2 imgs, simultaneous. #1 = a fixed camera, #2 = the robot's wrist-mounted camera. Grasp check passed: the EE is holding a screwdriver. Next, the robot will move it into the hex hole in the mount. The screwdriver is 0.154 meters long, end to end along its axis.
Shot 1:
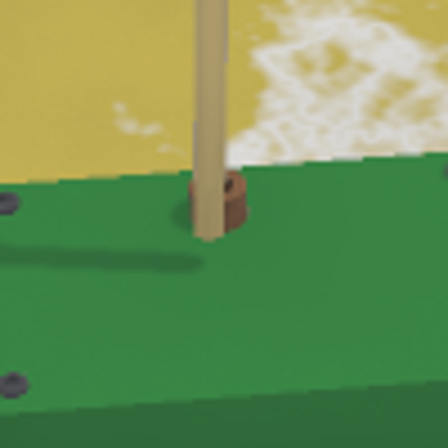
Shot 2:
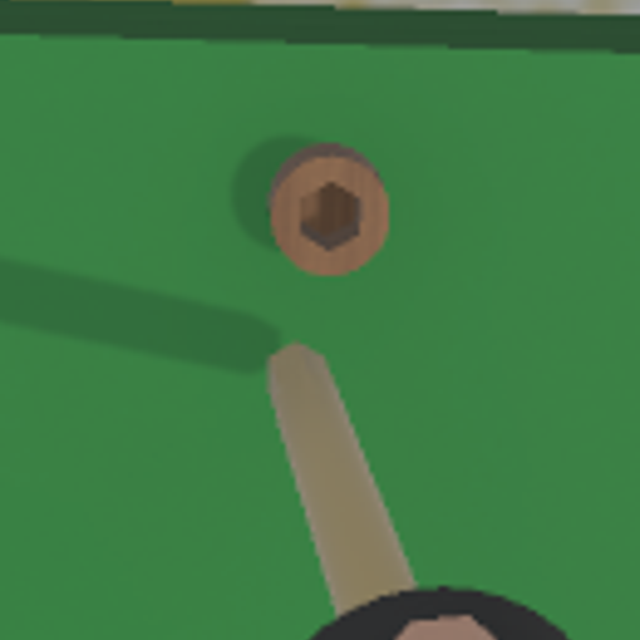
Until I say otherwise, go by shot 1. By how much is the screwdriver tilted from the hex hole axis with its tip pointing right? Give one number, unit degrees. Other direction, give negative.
-3

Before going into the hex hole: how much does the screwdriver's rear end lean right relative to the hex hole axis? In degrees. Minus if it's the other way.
3

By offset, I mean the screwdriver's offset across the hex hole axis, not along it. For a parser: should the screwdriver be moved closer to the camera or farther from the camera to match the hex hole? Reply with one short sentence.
It should be moved farther from the camera.

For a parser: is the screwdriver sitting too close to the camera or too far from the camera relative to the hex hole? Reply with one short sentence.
It is too close to the camera.
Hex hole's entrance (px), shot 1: (217, 185)
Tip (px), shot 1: (208, 232)
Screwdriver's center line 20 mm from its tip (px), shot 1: (210, 124)
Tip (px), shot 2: (295, 371)
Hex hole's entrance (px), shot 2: (330, 216)
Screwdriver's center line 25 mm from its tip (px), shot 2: (327, 462)
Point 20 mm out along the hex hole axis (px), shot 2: (344, 272)
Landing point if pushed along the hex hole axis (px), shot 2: (295, 370)
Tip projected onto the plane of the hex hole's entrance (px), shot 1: (208, 233)

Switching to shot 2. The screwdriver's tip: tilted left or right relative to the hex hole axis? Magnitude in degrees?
3° left

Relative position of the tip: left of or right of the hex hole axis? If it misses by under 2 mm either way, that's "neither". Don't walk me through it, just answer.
Left
